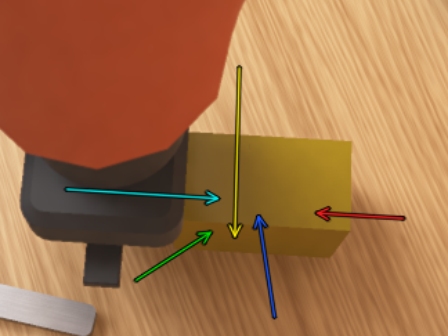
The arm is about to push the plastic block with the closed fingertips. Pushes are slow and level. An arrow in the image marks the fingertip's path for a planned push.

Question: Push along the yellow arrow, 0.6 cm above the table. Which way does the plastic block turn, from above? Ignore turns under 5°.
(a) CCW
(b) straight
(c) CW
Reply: a

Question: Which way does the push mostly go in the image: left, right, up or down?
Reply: down

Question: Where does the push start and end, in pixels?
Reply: From (239, 67) to (234, 236)
